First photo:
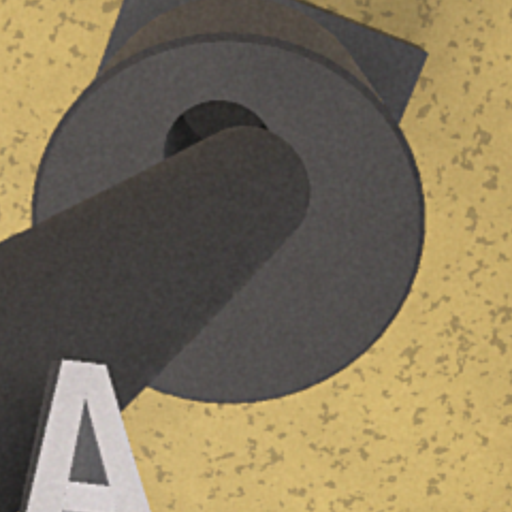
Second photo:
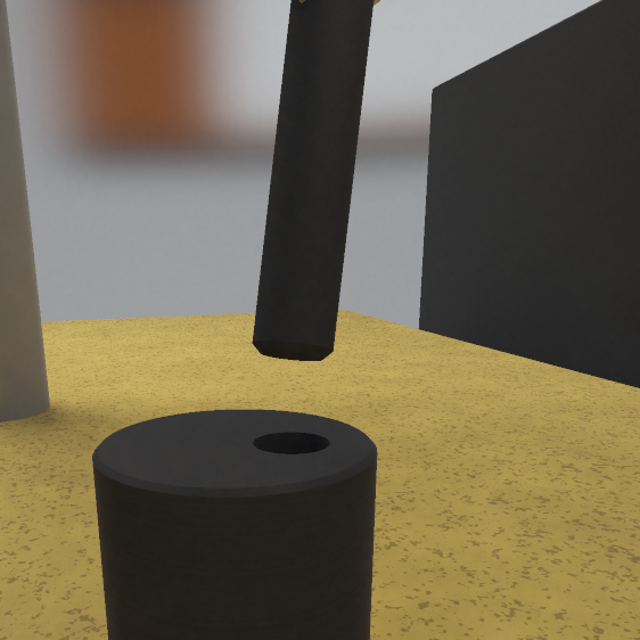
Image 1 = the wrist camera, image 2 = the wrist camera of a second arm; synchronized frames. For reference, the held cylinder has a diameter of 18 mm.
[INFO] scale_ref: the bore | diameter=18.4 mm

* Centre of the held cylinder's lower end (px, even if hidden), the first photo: [252, 185]
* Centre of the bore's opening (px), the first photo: [219, 154]
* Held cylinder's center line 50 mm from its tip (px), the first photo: [103, 295]
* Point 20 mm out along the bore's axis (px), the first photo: [215, 189]
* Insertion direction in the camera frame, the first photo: [0.02, -0.11, 0.99]
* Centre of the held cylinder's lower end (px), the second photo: [291, 356]
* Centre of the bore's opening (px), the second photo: [291, 442]
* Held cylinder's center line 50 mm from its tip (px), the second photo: [317, 129]
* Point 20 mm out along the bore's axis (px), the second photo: [291, 359]
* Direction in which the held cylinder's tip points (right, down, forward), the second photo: [-0.11, 0.99, 0.02]
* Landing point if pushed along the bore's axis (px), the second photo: [291, 449]
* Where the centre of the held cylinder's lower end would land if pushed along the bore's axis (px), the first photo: [251, 148]
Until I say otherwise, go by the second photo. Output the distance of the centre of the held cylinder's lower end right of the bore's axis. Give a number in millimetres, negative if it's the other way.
0.0
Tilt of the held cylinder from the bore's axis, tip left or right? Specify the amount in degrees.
Left, 6°
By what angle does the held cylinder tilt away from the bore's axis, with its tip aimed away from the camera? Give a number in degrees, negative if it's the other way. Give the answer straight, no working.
-16
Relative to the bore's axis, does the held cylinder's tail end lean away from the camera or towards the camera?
Away
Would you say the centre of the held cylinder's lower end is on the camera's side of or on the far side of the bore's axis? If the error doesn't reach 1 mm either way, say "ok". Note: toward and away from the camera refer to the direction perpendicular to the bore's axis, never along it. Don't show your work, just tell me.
Camera's side
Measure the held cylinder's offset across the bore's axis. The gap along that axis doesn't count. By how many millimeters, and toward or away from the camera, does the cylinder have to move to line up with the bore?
5.4 mm away from the camera.
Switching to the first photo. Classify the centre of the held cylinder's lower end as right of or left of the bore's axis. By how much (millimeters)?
Right, 5.3 mm
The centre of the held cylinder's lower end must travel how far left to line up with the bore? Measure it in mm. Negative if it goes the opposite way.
5.3
